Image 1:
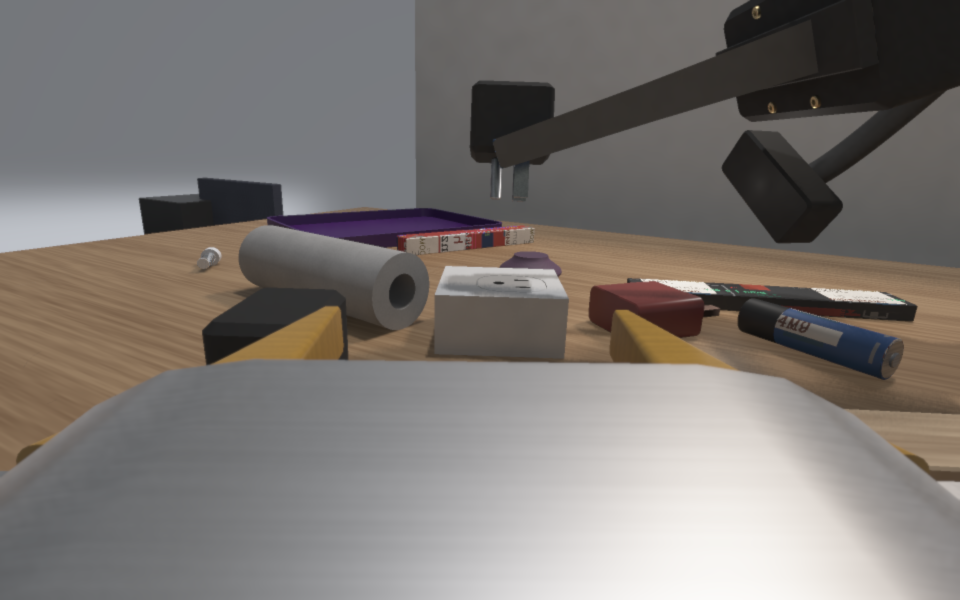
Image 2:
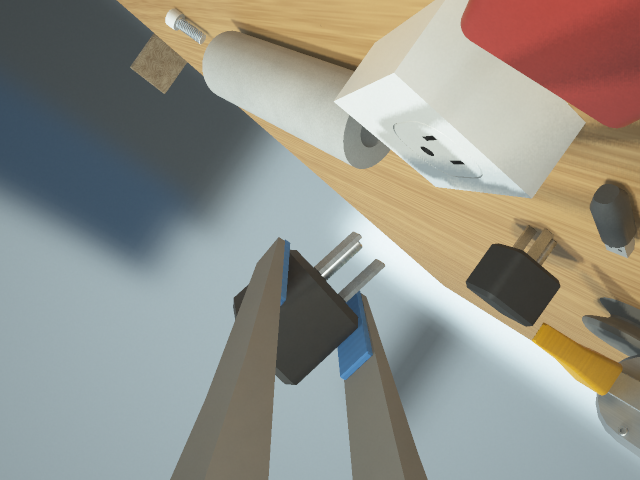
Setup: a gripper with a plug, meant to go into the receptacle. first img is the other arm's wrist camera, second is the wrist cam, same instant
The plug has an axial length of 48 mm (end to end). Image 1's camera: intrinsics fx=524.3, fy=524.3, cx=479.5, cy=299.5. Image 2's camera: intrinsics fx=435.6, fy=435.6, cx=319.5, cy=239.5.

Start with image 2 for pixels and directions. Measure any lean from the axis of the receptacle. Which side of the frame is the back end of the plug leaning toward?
Left
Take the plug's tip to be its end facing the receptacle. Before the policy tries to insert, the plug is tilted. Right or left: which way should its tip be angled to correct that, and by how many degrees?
Left, 12 degrees
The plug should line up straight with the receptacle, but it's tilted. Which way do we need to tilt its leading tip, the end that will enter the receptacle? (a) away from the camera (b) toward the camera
b
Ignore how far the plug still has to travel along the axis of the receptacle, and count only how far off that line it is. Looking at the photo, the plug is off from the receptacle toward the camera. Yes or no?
No
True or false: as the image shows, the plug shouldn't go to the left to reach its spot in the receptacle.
True
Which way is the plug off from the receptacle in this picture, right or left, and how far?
Left, 1.2 mm
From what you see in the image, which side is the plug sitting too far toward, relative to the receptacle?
The left
